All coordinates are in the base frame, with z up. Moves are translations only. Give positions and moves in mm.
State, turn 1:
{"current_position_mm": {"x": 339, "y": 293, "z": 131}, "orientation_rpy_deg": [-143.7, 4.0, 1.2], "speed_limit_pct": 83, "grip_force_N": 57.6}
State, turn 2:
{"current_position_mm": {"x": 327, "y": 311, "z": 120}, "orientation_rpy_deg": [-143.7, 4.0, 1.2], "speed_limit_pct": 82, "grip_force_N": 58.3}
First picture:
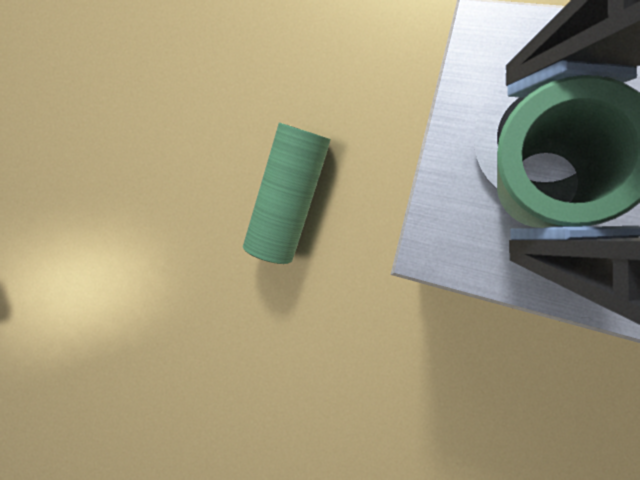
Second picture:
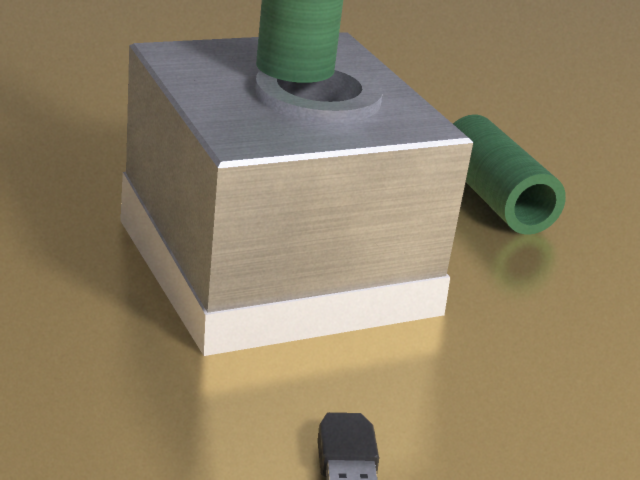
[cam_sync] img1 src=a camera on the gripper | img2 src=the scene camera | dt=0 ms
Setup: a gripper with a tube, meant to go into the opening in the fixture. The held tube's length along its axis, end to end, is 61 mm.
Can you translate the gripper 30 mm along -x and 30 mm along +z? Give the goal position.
{"x": 297, "y": 311, "z": 150}
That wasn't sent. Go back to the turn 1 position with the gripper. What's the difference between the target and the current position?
{"x": 12, "y": -18, "z": 11}
